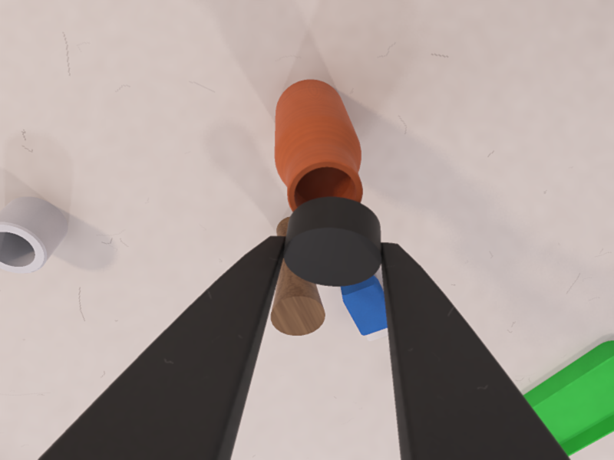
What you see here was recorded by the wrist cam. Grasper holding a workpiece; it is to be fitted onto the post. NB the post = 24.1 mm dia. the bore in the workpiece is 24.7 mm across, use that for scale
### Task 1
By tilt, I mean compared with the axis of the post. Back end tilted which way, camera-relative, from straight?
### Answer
Away from the camera.
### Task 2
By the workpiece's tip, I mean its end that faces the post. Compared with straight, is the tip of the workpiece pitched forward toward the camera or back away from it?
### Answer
The tip is pitched forward toward the camera.
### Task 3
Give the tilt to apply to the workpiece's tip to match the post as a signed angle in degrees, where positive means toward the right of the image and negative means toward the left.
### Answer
-11°
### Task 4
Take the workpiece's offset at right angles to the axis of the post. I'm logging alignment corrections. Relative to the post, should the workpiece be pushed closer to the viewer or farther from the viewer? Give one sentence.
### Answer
It should be pushed closer to the viewer.
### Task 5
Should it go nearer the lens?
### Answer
Yes
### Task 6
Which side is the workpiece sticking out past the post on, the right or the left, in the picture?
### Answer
right
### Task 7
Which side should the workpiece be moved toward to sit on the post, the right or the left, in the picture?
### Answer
left
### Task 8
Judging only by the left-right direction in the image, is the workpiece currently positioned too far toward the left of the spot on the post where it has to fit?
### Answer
No
